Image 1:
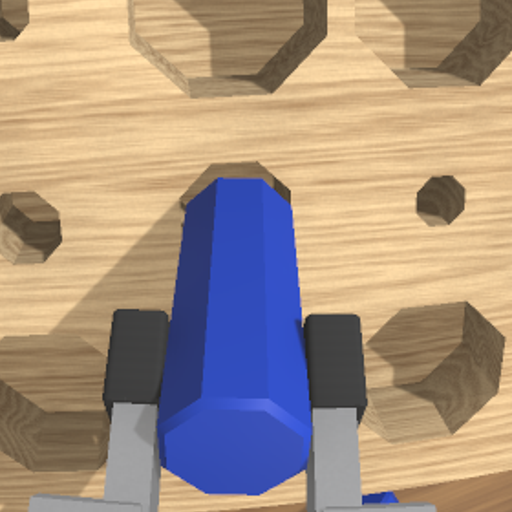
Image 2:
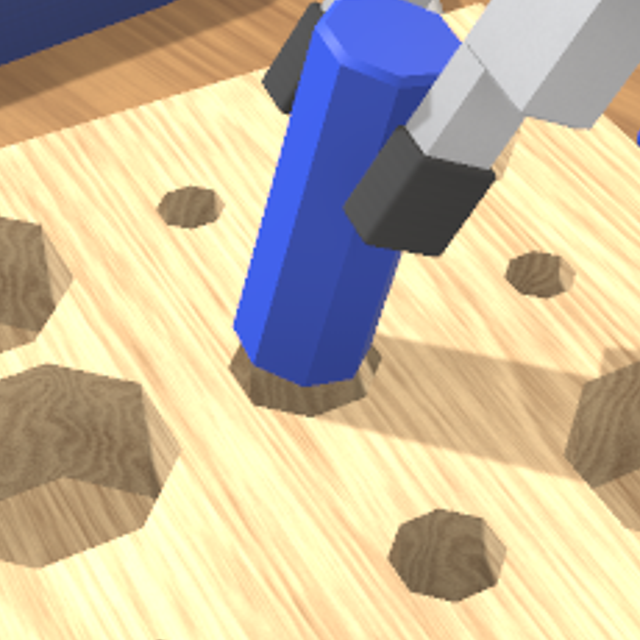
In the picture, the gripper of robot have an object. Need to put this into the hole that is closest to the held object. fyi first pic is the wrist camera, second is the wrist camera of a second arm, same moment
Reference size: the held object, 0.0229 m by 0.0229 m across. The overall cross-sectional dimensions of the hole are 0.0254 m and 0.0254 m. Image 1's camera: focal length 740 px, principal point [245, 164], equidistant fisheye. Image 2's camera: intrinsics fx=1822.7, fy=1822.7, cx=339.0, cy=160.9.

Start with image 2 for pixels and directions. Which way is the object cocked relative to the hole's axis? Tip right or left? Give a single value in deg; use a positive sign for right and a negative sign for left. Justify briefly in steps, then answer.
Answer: Tip at [300, 341]
50 mm back along its center line: [369, 117]
If it were straight, that would be at [294, 110]
The difference has a component of 75.0 px right
At about 6.31 px/mm, that's 75.0 / 6.31 = 11.9 mm
Its rear end leans asin(11.9 / 50) = 14° that way, so its tip points left
So: -14

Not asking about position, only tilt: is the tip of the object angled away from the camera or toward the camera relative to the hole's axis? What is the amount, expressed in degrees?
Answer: 0°
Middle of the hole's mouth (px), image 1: [236, 216]
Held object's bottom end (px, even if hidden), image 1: [238, 220]
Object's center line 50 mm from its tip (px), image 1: [235, 380]
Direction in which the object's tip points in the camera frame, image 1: [0.00, -0.47, 0.88]
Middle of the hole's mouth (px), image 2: [305, 362]
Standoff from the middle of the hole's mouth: 5.3 mm
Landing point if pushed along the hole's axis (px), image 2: [301, 363]
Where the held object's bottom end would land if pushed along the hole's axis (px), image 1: [236, 212]

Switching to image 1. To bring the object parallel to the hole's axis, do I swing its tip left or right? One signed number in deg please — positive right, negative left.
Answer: -9

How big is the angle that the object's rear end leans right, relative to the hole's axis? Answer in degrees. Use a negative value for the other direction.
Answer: -9

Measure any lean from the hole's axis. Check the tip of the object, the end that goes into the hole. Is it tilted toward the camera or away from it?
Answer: Toward the camera

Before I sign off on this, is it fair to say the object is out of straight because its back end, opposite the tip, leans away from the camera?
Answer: Yes
